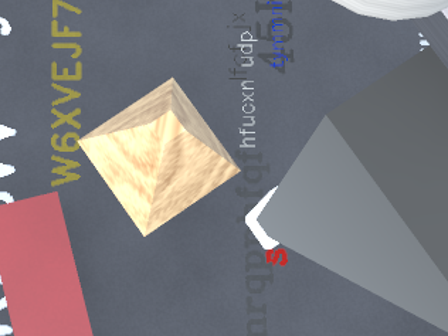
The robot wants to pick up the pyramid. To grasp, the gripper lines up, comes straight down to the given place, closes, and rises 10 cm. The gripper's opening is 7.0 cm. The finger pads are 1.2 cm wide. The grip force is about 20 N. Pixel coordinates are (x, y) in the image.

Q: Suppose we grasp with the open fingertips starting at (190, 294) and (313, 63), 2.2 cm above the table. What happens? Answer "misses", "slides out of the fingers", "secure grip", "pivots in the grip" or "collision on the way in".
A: misses
